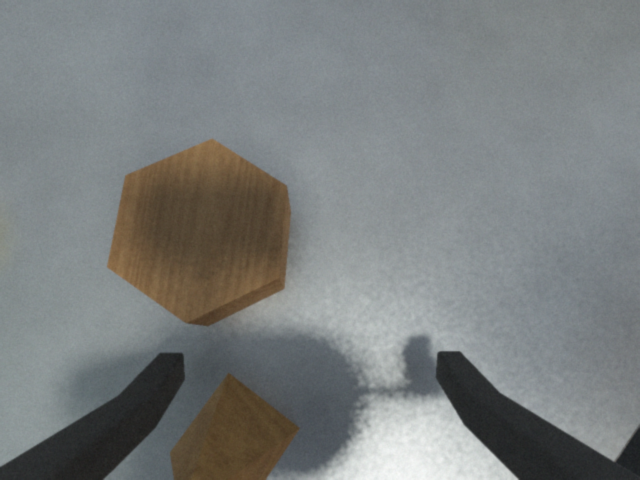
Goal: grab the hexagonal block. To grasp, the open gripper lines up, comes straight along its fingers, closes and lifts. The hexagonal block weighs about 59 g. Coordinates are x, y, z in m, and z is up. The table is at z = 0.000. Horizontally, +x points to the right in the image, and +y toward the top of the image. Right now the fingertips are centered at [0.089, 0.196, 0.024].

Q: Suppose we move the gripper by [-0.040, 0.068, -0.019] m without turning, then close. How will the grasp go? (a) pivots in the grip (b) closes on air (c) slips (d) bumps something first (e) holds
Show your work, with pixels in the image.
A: Open fingertips: [120, 202] and [322, 203]
Their height above the table: 0.005 m
Way in: clear.
The fingers overlap it by 0.031 m from their tips.
Width at the pads: 0.061 m
Once gripped, the pads press on it head-on.
Weight: about 59 g
Center of mass: [210, 235]
The pads can hold that.
Answer: e

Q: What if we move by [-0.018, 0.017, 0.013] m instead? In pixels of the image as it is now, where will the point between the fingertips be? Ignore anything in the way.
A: [256, 313]

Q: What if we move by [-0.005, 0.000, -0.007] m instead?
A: [298, 365]

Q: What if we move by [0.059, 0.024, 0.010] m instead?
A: [480, 294]
